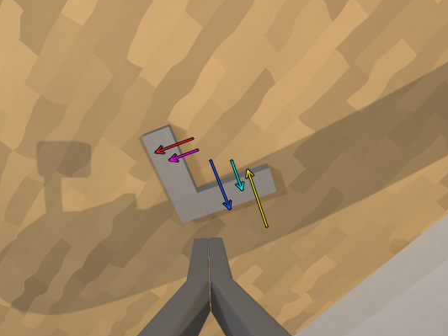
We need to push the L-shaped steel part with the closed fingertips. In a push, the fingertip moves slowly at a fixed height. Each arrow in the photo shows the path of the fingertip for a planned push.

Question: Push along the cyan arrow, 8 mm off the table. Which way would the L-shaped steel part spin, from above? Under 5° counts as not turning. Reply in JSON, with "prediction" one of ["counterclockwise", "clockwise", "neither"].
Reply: {"prediction": "clockwise"}
